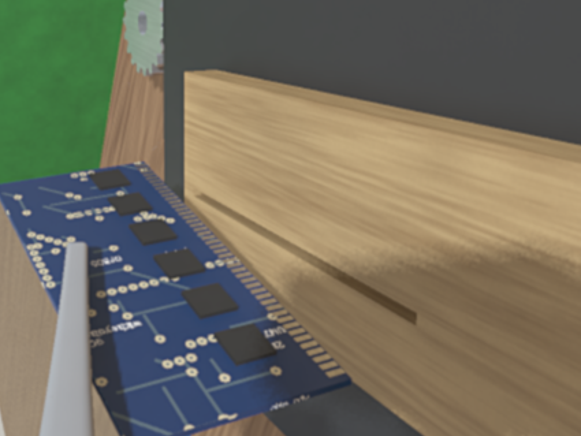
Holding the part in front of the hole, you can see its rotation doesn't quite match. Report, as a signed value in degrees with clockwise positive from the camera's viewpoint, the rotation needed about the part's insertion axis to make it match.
-14 degrees
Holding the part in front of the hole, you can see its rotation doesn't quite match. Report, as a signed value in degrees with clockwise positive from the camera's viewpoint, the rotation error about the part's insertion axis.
+14 degrees
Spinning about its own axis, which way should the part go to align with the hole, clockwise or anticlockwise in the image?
It should go anticlockwise.
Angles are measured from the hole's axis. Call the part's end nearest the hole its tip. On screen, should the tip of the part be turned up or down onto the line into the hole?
down
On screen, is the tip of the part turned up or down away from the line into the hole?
up
